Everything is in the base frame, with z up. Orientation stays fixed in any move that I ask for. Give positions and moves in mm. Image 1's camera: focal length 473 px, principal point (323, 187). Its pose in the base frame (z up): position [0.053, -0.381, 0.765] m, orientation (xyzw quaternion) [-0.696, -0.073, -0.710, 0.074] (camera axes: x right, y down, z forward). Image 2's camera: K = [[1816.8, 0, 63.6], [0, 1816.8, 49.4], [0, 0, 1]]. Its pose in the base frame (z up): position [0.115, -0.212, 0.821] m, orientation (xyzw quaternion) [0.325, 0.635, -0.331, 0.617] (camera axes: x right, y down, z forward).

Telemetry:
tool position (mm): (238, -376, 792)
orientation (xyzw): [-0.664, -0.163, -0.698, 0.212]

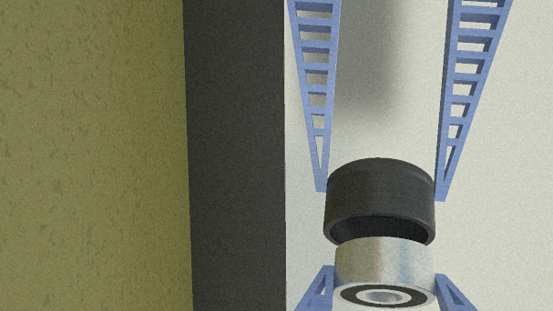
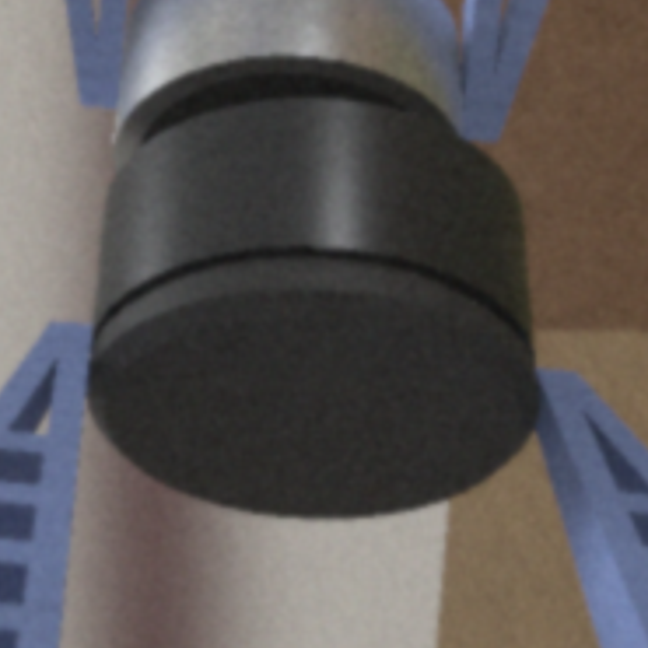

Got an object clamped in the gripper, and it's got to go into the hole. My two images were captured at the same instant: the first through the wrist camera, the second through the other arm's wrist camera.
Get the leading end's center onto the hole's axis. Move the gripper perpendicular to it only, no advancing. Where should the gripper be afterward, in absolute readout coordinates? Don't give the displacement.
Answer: (238, -376, 789)
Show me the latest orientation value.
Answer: [-0.664, -0.163, -0.698, 0.212]
